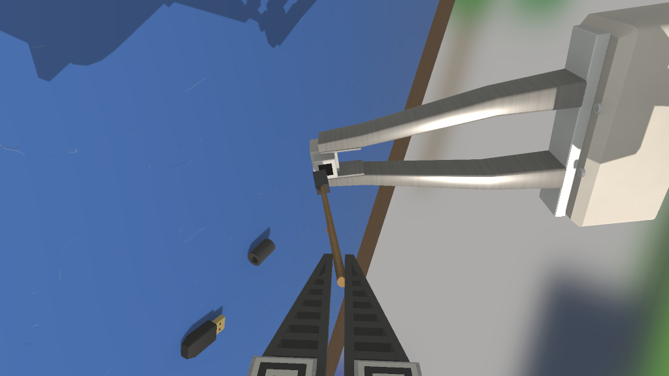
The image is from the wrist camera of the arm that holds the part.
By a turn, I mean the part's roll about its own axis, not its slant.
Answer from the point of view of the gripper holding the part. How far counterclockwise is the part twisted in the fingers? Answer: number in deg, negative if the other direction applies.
8
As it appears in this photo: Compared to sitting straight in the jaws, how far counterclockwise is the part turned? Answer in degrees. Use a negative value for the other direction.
8
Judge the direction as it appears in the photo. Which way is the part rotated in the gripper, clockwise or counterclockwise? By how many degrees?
counterclockwise, 8 degrees
